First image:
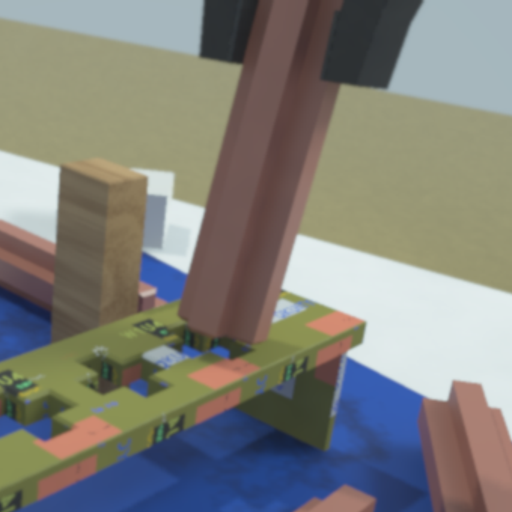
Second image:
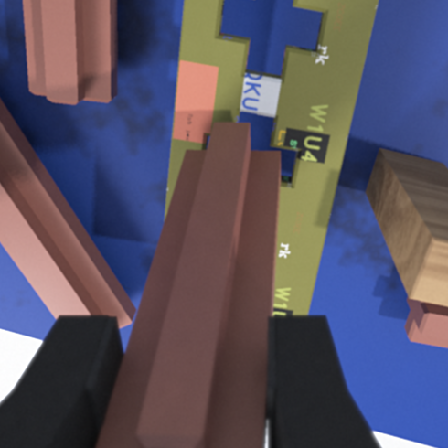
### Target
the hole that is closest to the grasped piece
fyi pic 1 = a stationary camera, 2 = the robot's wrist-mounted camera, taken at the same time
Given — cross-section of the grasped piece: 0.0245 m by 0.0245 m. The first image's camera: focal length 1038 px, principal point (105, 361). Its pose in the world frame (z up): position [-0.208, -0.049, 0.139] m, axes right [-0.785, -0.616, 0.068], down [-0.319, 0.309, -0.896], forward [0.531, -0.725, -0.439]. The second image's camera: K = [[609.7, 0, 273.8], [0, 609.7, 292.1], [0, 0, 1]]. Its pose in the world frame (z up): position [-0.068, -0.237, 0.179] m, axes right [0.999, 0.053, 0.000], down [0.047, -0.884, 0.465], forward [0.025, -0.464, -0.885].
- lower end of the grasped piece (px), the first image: (220, 331)
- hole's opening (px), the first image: (207, 339)
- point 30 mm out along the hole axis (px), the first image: (219, 238)
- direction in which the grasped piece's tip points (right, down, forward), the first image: [-0.23, 0.94, 0.27]
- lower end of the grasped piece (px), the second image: (234, 163)
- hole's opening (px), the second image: (250, 161)
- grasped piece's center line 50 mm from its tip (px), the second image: (213, 286)
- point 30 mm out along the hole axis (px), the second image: (245, 197)
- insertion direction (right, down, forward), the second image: [0.00, -0.46, 0.89]
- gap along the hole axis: 3.8 mm
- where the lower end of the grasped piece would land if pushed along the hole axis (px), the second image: (235, 159)
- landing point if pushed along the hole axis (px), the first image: (218, 343)

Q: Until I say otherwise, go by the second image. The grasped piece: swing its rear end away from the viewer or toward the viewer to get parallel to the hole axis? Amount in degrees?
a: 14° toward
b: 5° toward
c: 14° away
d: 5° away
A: a

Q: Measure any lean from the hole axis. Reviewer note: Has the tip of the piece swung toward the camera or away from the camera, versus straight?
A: The tip has swung 14° toward the camera.

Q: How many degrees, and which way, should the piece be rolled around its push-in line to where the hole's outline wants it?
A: 10° clockwise.

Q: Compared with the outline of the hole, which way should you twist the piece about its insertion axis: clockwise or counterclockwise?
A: Twist it clockwise.

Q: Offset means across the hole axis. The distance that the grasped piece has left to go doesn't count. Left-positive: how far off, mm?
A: 4.0 mm

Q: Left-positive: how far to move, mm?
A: -4.0 mm

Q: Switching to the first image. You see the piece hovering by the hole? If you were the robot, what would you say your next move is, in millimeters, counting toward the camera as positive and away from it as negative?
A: -2.2 mm

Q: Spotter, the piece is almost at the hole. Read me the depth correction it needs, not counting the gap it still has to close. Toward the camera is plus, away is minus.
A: -2.2 mm
